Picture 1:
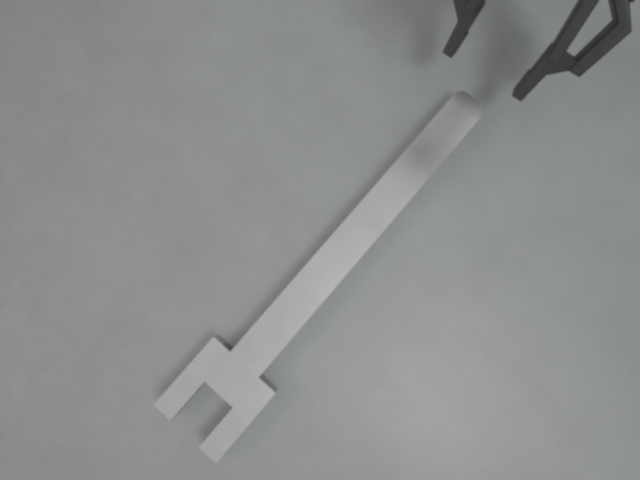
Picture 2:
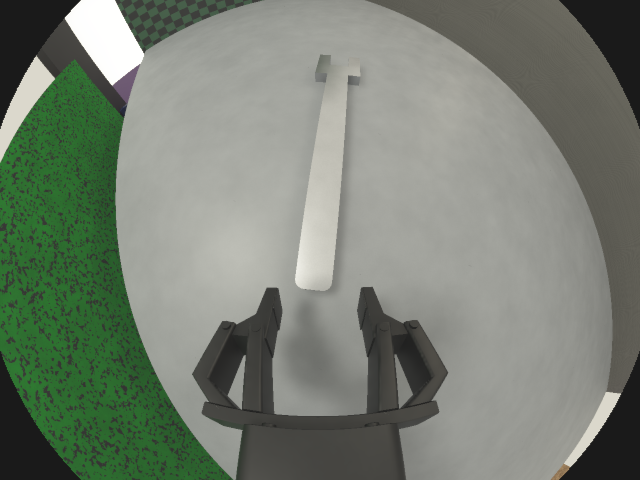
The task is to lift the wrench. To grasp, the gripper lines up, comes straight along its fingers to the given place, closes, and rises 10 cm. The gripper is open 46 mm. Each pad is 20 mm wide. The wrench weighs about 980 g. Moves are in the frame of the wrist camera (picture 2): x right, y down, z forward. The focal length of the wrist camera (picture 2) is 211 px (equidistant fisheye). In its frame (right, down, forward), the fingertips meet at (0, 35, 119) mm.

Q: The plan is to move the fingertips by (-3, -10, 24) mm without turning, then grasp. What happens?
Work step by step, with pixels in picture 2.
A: Open fingertips: (282, 276) and (348, 276)
Their height above the table: 12 mm
Way in: clear.
The fingers overlap it by 8 mm from their tips.
Width at the pads: 24 mm
Once gripped, the pads press on it about 5° from head-on.
Weight: about 980 g
Center of mass: (332, 117)
That's more twist than the pads can resist.
Answer: It swings in the fingers, since they grip too far from its center of mass.
